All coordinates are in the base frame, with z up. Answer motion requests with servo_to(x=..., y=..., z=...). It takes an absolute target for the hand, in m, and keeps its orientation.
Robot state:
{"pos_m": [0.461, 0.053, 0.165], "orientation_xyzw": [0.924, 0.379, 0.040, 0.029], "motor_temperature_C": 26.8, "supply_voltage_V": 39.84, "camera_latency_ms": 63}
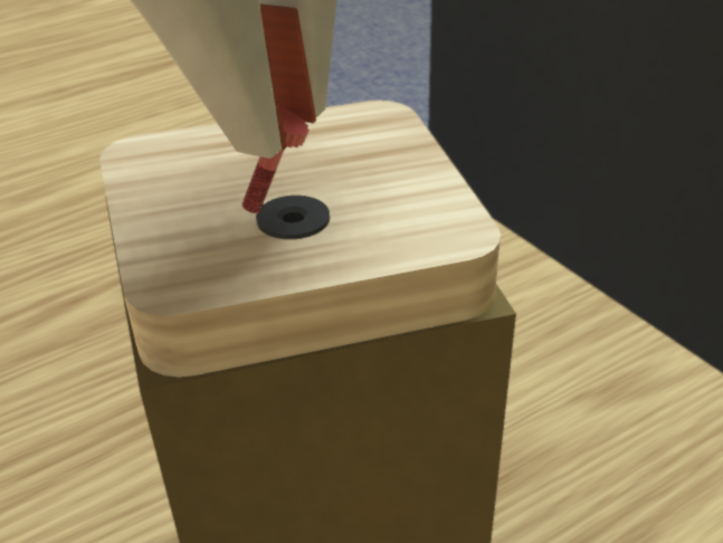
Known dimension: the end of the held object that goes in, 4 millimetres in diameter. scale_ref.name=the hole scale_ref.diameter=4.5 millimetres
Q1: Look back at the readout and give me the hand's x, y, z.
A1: [0.461, 0.053, 0.165]
